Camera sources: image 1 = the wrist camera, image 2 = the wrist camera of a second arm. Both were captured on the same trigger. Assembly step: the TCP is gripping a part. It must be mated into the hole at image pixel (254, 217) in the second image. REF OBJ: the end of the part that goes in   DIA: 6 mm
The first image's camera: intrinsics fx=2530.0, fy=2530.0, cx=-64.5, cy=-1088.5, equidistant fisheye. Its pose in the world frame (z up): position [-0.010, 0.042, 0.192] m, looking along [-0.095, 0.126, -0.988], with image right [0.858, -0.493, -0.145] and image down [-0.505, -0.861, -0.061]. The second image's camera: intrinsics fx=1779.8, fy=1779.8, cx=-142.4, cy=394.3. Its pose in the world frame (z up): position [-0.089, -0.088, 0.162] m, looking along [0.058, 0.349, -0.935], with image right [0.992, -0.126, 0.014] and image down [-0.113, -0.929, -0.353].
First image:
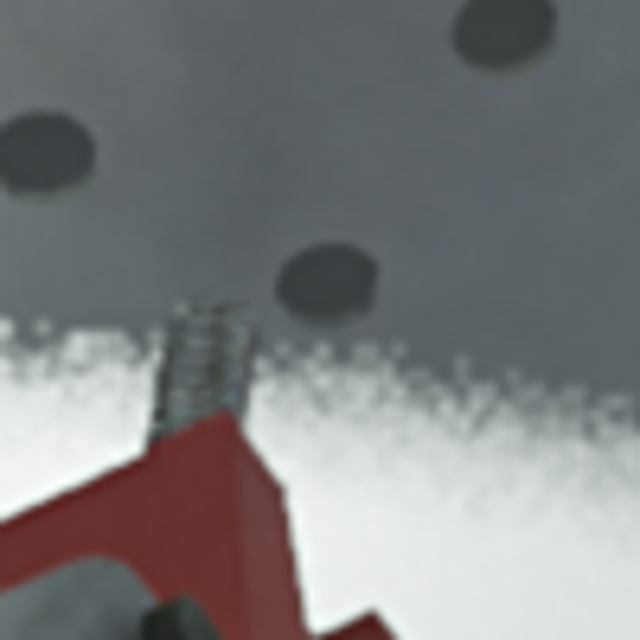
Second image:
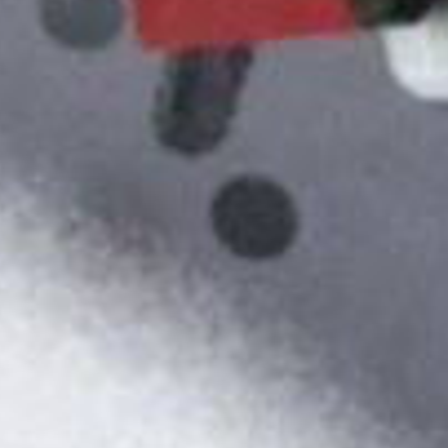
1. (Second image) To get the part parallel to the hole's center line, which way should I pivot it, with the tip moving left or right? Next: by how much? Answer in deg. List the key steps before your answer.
Tip at [189, 123]
10 mm back along its center line: [208, 58]
If it were straight, that would be at [229, 66]
The difference has a component of 19.8 px left
At about 14.03 px/mm, that's 19.8 / 14.03 = 1.4 mm
Its tail end leans asin(1.4 / 10) = 8° that way, so its tip points right
So: Left, 8 degrees
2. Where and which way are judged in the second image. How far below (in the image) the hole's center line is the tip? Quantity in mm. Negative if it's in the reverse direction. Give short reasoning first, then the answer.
Tip at [189, 123], hole at [254, 217]
Gap along the axis ≈ 7.1 mm
Pushed straight in, it lands at [164, 159]
Its miss has a component of 55.0 px up in the image
Scale that way ≈ 11.94 px/mm
Offset = 55.0 / 11.94 = 4.6 mm
So: -4.6
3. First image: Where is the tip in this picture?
[212, 328]
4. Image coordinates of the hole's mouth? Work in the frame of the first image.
[328, 287]
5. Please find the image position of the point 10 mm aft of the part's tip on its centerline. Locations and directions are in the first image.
[198, 412]
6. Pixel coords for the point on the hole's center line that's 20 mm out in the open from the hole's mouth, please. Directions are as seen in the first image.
[366, 453]
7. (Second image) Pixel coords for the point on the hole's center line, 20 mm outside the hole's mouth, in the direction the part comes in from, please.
[346, 115]
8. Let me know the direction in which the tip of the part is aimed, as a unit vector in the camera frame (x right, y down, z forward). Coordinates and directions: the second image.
[0.04, 0.31, 0.95]
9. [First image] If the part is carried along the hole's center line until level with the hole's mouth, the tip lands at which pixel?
[204, 273]
